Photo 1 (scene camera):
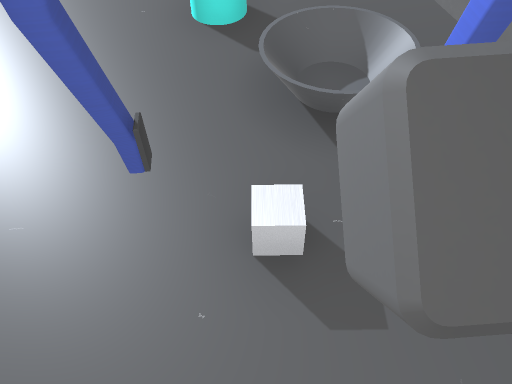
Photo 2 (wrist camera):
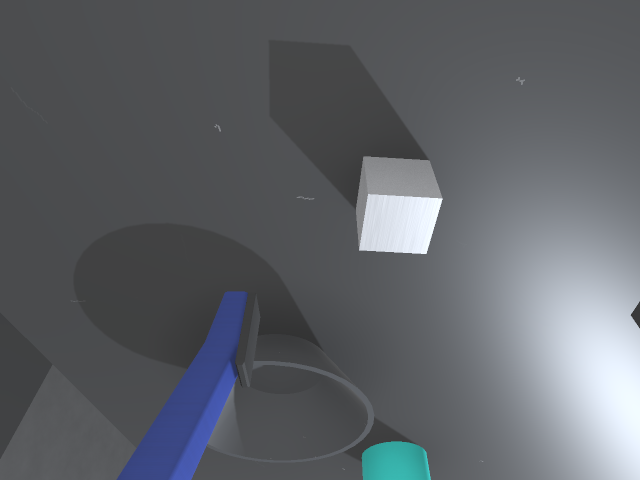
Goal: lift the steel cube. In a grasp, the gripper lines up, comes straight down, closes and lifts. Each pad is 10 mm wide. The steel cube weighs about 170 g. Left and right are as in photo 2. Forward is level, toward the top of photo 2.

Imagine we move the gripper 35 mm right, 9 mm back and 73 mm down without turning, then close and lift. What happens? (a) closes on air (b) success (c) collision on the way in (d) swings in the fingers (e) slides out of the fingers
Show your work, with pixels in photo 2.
Open fingertips: (367, 184) and (618, 180)
Their height above the table: 11 mm
Way in: a finger hits the steel cube at (365, 217).
Answer: c
